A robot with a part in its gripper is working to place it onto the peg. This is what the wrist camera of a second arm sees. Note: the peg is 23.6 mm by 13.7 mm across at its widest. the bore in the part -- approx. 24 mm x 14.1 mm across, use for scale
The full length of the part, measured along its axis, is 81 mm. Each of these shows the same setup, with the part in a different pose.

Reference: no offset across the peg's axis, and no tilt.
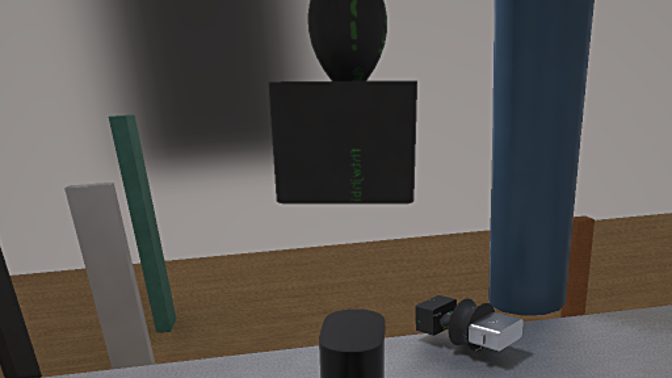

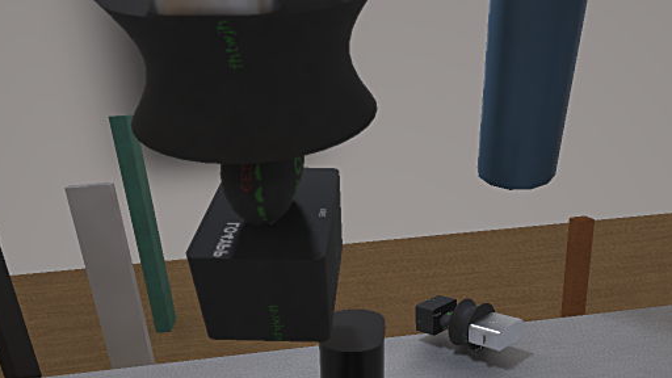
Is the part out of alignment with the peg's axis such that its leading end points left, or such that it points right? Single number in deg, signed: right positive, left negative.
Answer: 2
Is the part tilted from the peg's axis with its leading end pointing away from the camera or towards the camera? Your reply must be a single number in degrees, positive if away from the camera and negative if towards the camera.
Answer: 19
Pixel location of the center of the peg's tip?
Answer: (353, 328)
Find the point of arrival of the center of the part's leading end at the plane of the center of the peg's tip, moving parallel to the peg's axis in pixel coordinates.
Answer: (284, 329)
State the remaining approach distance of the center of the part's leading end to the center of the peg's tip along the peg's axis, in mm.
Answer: 9.5 mm

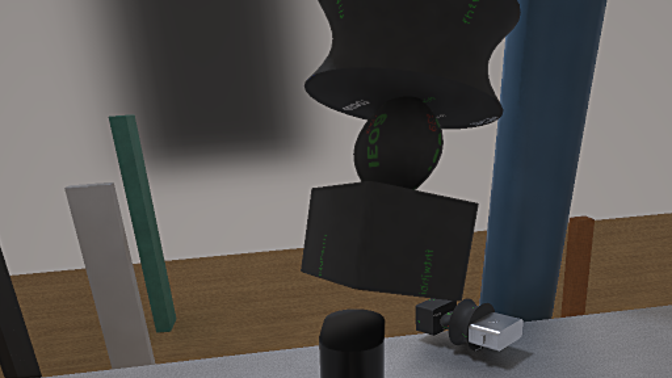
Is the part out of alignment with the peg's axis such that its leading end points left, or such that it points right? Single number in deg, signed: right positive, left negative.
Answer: -9
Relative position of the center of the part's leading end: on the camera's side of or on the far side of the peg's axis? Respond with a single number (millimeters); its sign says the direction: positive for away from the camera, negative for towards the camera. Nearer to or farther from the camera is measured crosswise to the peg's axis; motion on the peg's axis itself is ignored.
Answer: 1.1
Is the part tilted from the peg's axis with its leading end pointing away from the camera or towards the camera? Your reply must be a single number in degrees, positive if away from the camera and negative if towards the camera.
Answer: -15
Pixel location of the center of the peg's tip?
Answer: (353, 328)
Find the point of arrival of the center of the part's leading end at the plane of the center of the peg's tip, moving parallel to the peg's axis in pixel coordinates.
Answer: (374, 326)
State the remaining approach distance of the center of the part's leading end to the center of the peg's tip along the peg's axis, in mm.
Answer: 9.4 mm

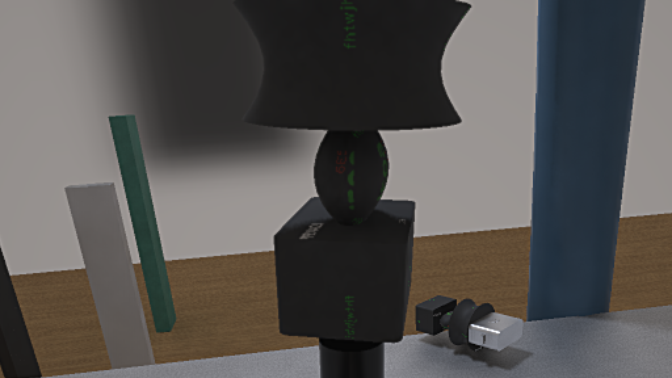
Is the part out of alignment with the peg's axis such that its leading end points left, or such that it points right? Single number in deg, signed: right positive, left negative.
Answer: -1
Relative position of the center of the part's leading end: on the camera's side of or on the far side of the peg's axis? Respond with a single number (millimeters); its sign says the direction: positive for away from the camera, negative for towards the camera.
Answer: -0.1
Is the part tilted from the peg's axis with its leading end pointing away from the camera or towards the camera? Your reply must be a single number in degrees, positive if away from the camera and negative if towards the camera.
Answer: 3
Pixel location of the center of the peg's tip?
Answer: (353, 328)
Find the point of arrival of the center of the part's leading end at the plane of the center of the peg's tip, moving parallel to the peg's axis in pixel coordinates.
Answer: (352, 328)
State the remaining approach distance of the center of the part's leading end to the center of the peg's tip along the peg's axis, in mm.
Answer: 5.5 mm

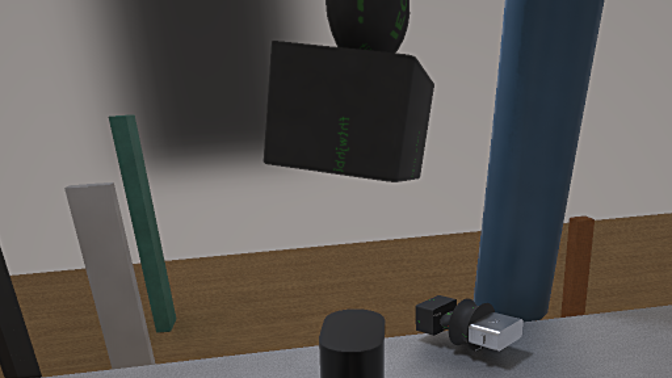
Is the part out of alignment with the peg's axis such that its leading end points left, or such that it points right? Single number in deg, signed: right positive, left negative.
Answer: -8
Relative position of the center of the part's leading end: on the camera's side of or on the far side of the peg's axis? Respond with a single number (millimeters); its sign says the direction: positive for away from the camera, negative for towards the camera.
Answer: 0.0
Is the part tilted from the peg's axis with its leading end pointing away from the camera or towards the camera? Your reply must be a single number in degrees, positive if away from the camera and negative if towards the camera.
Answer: -5
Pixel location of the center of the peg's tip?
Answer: (353, 328)
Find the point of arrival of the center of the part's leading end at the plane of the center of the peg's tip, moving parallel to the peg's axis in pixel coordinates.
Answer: (353, 328)
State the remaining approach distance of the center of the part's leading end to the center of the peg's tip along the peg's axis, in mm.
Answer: 32.9 mm

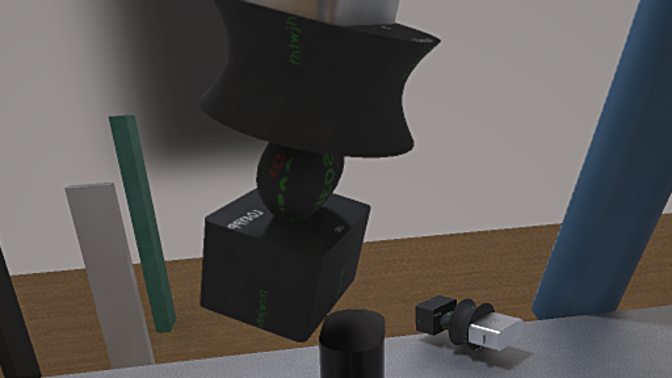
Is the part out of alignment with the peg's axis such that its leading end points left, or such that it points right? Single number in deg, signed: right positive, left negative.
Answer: -12
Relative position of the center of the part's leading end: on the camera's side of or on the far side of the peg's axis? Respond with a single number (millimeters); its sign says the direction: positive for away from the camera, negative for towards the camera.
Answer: 7.3
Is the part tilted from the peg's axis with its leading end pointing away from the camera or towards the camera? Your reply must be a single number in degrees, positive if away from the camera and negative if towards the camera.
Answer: 11
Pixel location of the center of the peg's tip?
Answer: (353, 328)
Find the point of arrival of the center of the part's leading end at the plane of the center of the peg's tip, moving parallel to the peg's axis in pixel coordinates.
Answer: (286, 318)
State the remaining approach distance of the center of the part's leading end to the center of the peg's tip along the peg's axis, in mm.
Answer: 6.7 mm

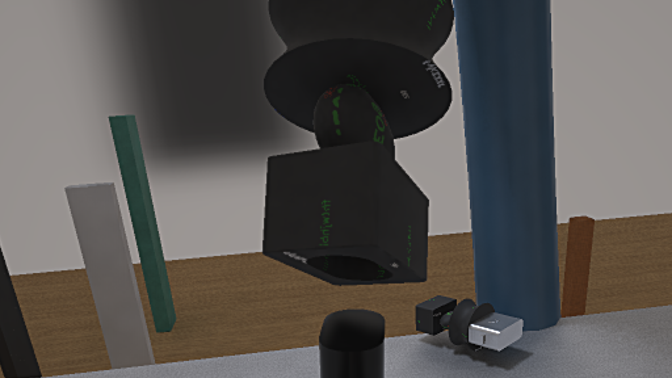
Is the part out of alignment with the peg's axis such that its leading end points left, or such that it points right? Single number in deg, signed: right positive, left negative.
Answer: -3
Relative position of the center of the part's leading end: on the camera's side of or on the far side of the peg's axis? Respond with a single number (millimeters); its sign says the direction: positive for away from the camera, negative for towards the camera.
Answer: 0.0
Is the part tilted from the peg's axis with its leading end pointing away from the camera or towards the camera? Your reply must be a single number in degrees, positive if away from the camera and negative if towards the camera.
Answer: -29
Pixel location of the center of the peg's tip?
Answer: (353, 328)
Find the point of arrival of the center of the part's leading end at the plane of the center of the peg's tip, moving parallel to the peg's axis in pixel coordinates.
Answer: (352, 328)
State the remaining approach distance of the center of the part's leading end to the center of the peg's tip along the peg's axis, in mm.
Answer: 13.4 mm
